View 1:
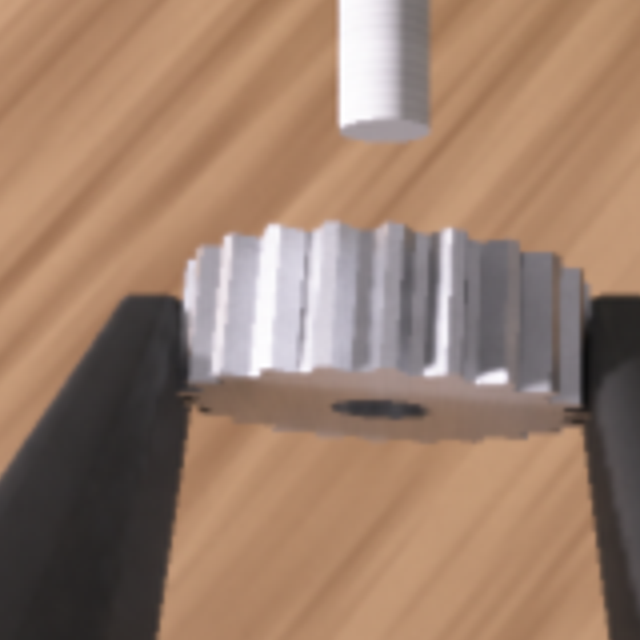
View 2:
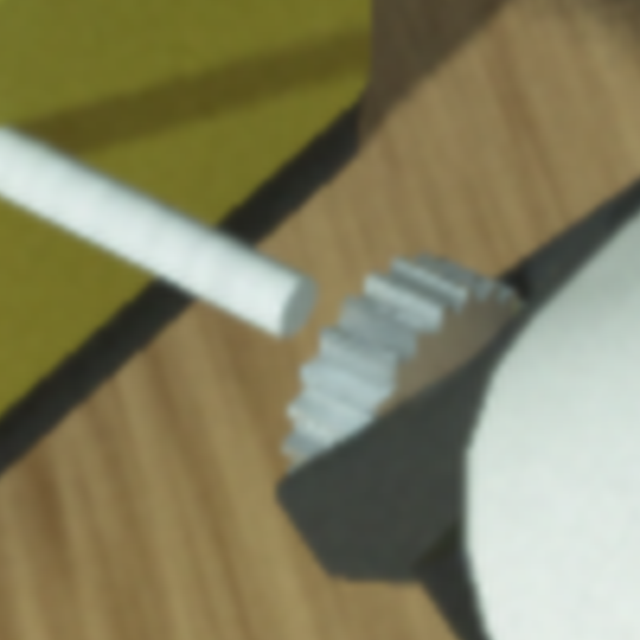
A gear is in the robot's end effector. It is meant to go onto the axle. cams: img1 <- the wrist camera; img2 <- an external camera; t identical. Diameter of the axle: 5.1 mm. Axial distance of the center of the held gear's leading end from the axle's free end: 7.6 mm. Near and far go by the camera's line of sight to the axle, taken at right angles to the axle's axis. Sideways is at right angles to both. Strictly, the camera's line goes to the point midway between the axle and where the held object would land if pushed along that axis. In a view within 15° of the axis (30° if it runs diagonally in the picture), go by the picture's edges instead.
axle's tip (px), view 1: (384, 130)
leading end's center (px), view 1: (388, 281)
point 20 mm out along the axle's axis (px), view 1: (383, 505)
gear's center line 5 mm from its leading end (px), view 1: (383, 368)
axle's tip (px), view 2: (297, 307)
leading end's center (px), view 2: (377, 388)
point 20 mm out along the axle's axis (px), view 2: (507, 413)
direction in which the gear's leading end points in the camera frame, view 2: [-0.82, -0.29, 0.50]
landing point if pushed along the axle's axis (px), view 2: (299, 348)
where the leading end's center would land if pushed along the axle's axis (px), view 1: (388, 151)

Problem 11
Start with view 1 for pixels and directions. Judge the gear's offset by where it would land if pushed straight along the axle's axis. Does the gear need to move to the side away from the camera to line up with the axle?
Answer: No

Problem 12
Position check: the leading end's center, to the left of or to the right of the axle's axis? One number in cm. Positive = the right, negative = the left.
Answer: +0.02

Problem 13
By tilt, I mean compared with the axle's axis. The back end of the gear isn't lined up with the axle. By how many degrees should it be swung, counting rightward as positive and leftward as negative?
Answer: +2.9°

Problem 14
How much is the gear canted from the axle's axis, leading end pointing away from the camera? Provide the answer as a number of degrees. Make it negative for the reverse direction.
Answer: +5.2

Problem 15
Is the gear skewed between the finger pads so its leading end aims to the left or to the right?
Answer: right

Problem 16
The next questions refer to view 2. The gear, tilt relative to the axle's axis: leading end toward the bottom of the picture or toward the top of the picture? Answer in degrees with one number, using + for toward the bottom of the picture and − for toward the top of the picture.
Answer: +1.2

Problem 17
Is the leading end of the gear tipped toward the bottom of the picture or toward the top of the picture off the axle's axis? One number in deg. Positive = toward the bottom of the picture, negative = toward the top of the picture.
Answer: +1.2
